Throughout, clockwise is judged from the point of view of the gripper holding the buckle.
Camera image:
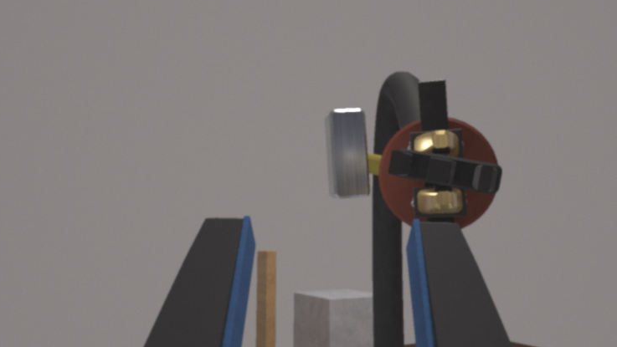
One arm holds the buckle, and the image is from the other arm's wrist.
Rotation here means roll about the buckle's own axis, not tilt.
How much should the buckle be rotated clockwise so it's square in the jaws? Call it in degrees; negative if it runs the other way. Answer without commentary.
13.9

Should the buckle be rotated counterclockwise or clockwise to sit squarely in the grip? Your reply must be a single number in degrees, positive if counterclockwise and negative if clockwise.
-13.9
